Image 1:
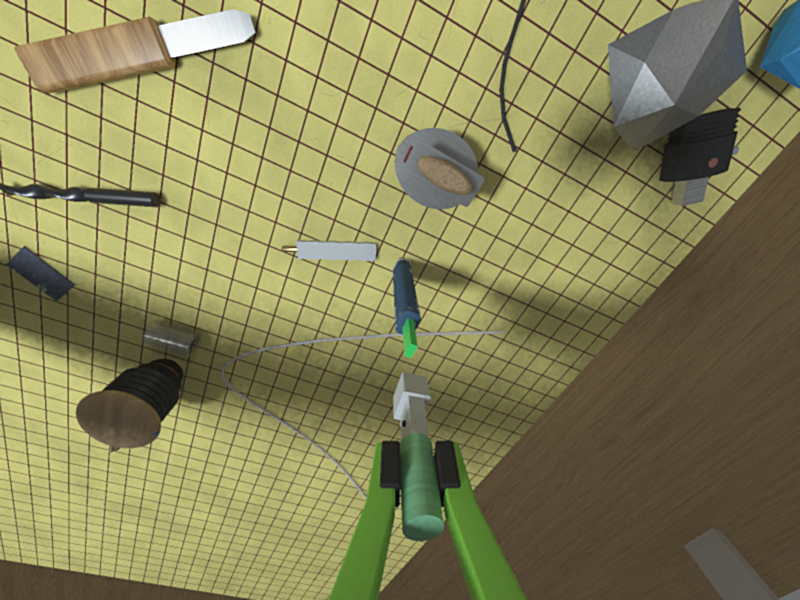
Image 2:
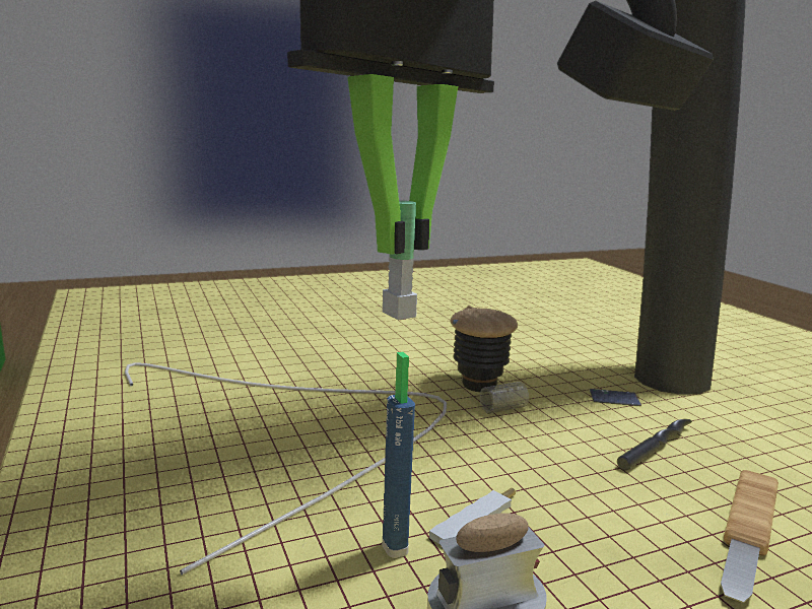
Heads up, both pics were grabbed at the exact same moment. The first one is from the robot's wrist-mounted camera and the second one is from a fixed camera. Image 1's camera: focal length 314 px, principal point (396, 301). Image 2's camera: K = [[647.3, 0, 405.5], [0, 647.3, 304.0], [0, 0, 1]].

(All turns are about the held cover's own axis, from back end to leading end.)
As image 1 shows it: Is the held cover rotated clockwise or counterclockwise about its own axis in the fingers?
clockwise

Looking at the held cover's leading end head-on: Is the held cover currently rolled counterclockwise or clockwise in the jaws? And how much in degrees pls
counterclockwise, 15°

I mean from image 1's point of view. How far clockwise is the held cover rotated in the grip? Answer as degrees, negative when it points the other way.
+15

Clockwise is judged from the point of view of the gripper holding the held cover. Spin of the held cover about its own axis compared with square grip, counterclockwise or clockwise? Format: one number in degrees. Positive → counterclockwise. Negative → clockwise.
-15
